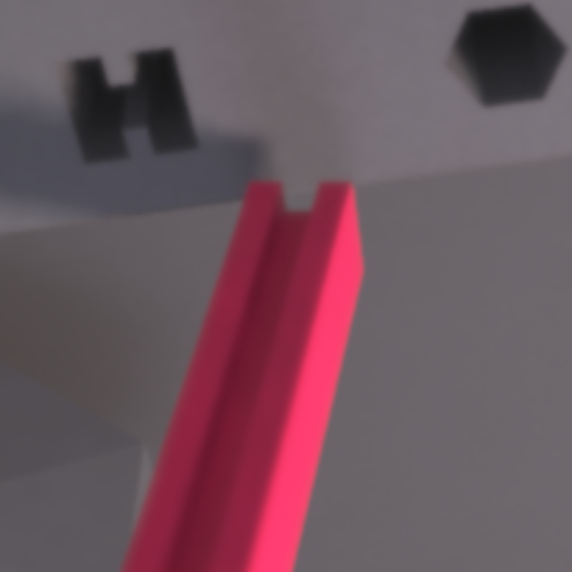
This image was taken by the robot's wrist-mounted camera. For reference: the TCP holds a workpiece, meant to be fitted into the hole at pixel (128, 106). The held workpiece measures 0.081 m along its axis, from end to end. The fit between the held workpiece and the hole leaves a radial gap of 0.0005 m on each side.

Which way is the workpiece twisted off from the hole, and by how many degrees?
Clockwise, 4°
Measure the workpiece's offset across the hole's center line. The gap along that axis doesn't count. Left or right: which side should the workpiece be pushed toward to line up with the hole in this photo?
left
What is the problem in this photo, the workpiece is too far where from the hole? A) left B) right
B
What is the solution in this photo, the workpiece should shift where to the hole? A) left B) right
A
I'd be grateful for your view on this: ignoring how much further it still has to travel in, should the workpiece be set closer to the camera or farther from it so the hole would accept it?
closer
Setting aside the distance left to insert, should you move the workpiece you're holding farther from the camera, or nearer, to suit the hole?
Nearer
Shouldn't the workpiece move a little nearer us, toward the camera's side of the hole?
Yes
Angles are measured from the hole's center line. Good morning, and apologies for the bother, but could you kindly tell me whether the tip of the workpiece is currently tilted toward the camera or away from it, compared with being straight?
Away
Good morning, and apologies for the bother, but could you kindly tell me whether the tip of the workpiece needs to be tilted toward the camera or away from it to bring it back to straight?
Toward
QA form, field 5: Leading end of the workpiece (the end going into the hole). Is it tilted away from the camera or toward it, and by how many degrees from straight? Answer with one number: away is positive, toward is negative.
2°
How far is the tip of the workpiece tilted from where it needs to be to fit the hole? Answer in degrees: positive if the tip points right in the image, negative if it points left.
+9°
